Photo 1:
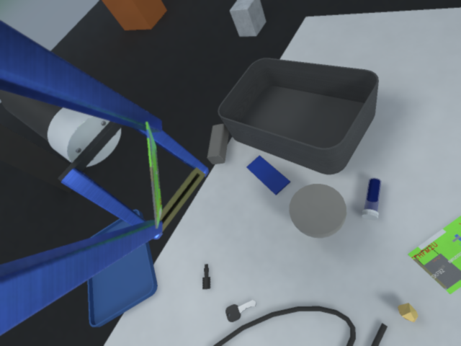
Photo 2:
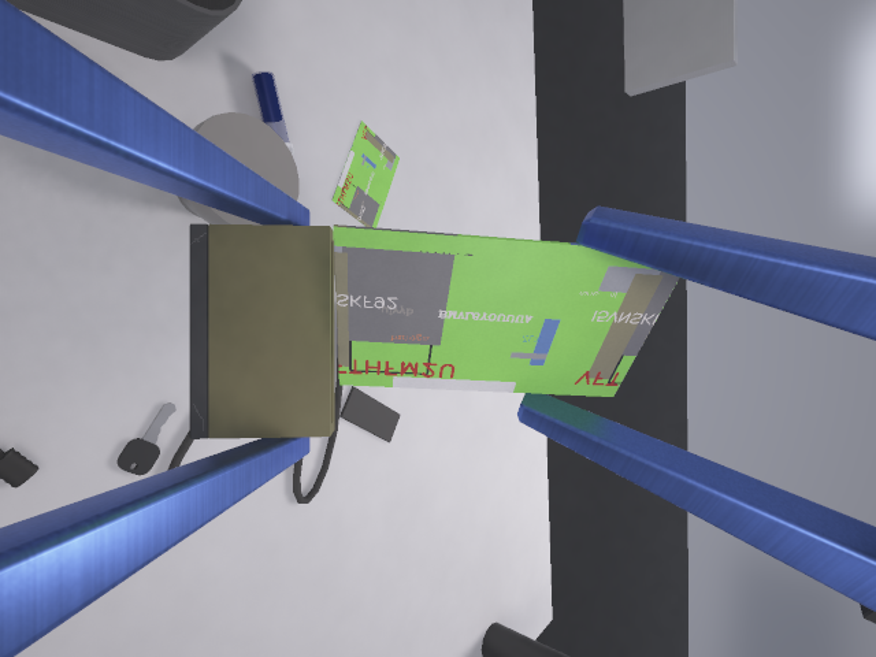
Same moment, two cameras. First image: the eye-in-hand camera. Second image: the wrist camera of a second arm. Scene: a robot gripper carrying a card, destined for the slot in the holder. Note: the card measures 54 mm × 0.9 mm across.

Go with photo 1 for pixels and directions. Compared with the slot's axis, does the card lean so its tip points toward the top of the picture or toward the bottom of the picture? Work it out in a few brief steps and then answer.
Tip at [158, 178]
50 mm back along its center line: [155, 176]
If it were straight, that would be at [156, 172]
The difference has a component of 4.6 px toward the bottom of the picture
At about 1.55 px/mm, that's 4.6 / 1.55 = 3.0 mm
Its tail end leans asin(3.0 / 50) = 3° that way, so its tip points toward the top of the picture
Answer: up

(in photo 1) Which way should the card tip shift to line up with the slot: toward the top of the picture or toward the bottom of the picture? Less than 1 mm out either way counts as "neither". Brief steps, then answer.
Tip at [158, 178], slot at [179, 199]
Gap along the axis ≈ 4.5 mm
Pushed straight in, it lands at [158, 178]
Its miss has a component of 20.9 px toward the top of the picture
Scale that way ≈ 1.17 px/mm
Offset = 20.9 / 1.17 = 17.9 mm
Answer: down

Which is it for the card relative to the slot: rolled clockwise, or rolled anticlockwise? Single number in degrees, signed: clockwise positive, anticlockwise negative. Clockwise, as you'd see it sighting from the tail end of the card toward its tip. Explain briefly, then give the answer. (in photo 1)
Across its tip, its midline runs from [155, 147] to [161, 208]
Matched to the slot, that would run from [177, 154] to [138, 203]
So it's rolled about 43° anticlockwise
Answer: -43

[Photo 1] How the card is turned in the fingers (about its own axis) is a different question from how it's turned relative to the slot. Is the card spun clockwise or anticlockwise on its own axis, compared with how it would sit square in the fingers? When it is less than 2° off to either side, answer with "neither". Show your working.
Across its tip, its midline runs from [155, 147] to [161, 208]
Square in the fingers, that would run from [158, 147] to [158, 209]
So it's rolled about 5° anticlockwise
Answer: anticlockwise
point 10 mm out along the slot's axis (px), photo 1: [179, 199]
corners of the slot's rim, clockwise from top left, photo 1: [197, 172], [200, 175], [159, 228], [156, 225]
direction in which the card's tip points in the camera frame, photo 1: [-0.23, 0.03, 0.97]
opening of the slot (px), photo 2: [332, 331]
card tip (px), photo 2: [336, 316]
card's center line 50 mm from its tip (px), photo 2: [522, 326]
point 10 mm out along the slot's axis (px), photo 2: [364, 331]
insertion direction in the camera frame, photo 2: [-1.00, 0.00, -0.08]
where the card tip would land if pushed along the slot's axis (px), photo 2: [319, 316]
